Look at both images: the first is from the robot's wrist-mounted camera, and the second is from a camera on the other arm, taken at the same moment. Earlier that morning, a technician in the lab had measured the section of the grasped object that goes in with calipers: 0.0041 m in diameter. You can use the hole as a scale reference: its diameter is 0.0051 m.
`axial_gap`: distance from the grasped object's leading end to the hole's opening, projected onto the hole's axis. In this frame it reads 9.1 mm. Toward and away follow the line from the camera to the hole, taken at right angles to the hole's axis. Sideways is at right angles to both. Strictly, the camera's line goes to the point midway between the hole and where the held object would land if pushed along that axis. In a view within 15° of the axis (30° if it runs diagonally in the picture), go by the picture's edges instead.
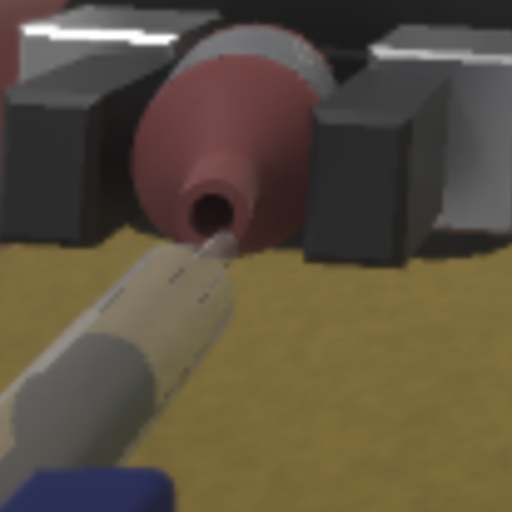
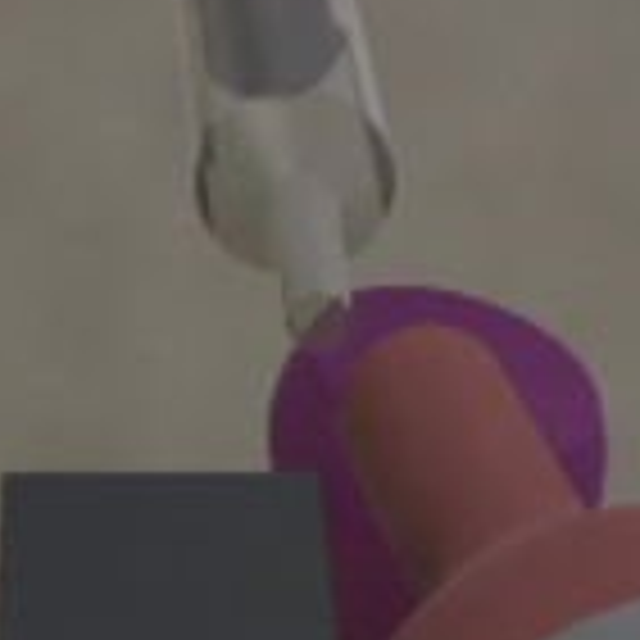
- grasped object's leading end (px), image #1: (224, 246)
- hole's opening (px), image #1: (211, 215)
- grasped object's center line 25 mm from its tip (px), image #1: (146, 336)
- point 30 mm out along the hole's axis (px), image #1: (179, 299)
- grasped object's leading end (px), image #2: (319, 322)
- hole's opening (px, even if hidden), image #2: (418, 403)
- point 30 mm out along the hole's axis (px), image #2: (258, 105)
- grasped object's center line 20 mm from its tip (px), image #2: (288, 146)
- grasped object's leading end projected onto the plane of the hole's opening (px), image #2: (371, 425)
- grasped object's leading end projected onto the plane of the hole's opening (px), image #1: (232, 224)
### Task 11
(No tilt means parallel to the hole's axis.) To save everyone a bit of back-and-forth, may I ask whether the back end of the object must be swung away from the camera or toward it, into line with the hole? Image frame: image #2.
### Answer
Toward
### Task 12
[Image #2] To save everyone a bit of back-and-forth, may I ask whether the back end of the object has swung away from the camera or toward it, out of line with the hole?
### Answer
Away
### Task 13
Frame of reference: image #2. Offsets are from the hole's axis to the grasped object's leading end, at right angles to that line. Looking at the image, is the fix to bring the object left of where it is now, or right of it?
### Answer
The fix is to bring it right.
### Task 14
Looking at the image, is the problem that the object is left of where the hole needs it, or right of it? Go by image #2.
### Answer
It's left of it.
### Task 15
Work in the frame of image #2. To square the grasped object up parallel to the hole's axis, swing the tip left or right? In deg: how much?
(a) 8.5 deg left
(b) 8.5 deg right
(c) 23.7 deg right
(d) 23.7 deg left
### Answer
b
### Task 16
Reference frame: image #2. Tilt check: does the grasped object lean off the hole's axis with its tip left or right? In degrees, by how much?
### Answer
8.5 deg left
